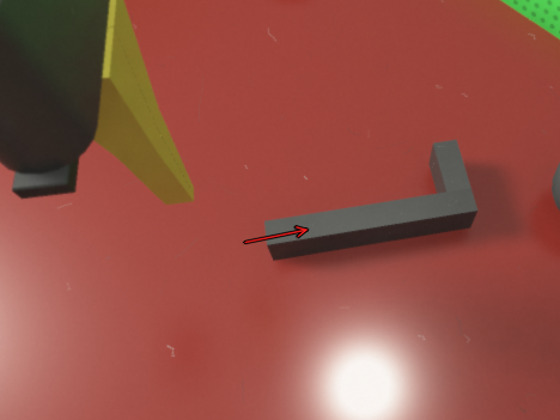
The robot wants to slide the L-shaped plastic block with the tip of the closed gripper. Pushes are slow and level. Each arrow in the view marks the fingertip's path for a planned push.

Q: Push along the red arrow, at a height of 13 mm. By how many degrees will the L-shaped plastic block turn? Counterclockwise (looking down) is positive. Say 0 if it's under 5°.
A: 0
